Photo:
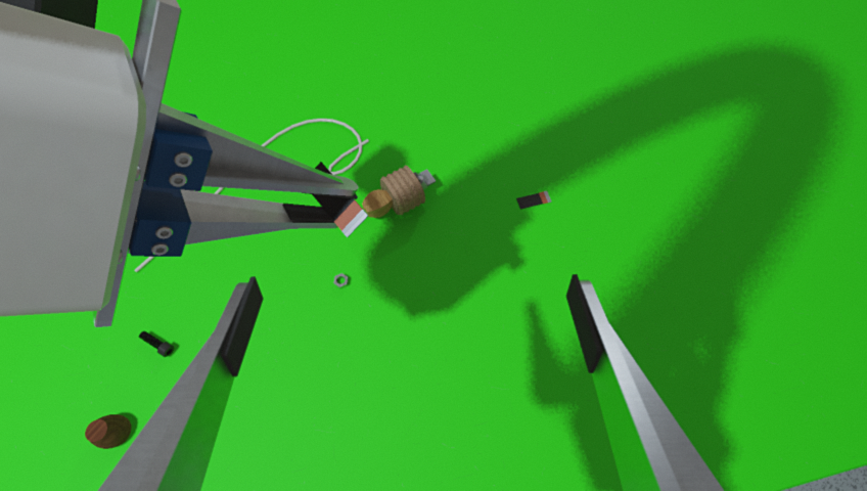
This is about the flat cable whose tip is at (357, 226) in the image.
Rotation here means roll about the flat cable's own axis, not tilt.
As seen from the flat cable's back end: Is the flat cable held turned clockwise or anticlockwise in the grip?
anticlockwise
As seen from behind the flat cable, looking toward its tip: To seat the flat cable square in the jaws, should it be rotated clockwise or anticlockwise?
clockwise
